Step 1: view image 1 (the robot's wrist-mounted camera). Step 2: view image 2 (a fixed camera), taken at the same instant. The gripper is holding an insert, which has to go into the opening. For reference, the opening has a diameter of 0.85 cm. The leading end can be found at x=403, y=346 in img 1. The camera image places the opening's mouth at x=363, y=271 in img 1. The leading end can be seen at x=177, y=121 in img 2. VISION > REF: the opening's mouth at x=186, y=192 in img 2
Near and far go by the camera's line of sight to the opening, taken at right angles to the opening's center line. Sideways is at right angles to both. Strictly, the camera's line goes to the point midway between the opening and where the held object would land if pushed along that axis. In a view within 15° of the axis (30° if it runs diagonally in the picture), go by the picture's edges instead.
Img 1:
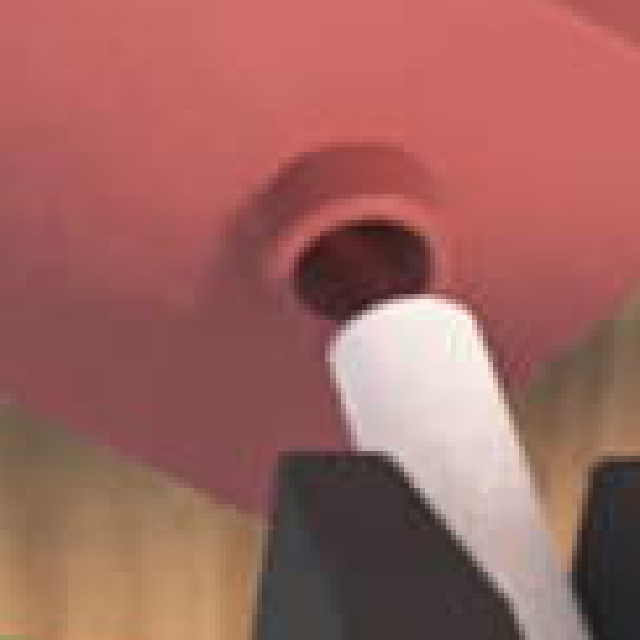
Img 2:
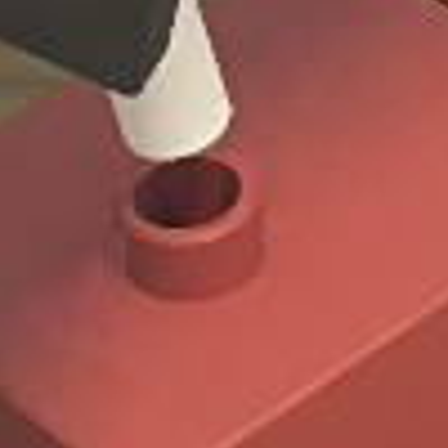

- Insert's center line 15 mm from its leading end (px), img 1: x=470, y=547
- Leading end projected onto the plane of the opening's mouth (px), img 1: x=380, y=264
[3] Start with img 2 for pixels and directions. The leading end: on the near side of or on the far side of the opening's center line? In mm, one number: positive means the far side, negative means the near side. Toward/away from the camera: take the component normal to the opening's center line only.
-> -1
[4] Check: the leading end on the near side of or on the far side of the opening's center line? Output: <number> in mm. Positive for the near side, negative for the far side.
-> 1
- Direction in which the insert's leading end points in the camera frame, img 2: [0.21, 0.83, 0.52]
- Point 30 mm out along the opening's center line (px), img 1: x=462, y=633
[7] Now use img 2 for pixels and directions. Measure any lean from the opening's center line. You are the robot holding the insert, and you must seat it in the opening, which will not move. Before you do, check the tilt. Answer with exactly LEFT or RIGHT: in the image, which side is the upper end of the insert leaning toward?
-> LEFT
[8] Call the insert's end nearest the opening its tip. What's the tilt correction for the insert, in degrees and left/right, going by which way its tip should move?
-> 8° left
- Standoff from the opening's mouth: 8 mm
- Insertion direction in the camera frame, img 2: [0.08, 0.86, 0.50]
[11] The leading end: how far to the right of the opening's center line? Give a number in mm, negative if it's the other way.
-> 0
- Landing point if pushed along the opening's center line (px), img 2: x=189, y=201
